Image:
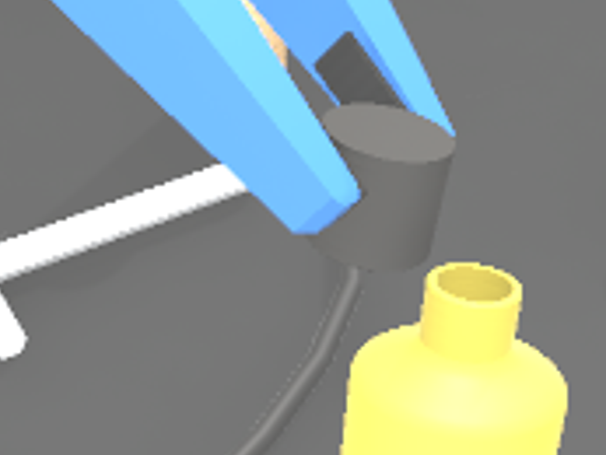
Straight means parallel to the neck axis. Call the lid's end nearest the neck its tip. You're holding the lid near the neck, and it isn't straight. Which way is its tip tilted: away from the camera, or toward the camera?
away
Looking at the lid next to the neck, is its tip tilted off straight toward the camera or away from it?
Its tip is tilted off away from the camera.
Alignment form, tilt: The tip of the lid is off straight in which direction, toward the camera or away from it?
The tip is off straight by 3° away from the camera.
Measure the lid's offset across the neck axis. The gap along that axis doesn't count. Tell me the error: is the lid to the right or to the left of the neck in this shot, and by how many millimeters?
To the left, 16.8 millimeters
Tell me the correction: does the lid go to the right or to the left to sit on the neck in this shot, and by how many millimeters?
To the right, 16.8 millimeters
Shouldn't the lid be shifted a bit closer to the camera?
Yes
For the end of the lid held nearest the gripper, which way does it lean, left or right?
right
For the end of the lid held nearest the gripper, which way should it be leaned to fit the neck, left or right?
left
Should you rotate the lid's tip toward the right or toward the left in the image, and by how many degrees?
Toward the right, 5°
